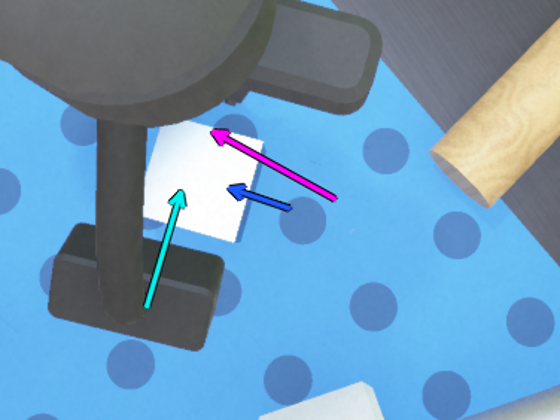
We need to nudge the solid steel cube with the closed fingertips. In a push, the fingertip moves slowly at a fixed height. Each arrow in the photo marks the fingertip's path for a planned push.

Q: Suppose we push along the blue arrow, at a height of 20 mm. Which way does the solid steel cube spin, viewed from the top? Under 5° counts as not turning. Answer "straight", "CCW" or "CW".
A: straight
